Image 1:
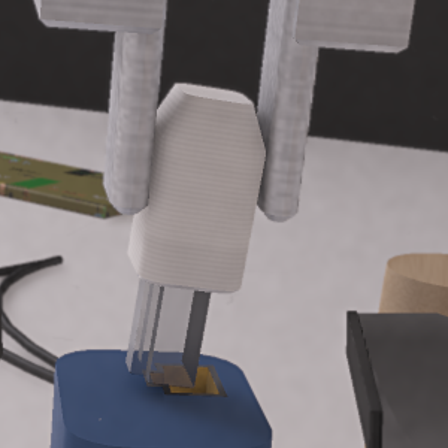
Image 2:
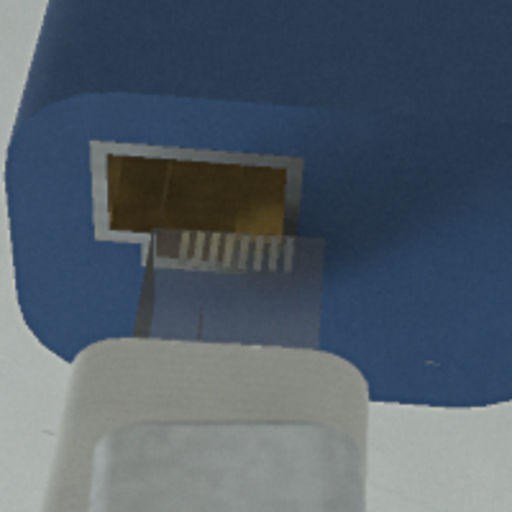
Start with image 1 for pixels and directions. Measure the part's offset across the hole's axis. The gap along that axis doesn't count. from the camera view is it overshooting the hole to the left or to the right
to the left
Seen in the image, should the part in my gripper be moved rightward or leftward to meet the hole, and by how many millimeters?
Rightward, 4 mm
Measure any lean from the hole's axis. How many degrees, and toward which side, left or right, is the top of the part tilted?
5 degrees, right
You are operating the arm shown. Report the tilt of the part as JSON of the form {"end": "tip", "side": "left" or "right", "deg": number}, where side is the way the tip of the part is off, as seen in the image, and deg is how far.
{"end": "tip", "side": "left", "deg": 5}
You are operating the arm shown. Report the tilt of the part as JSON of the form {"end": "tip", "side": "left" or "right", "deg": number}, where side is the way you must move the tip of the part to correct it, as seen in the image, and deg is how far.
{"end": "tip", "side": "right", "deg": 5}
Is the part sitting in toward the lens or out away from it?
in
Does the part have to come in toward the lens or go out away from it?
out
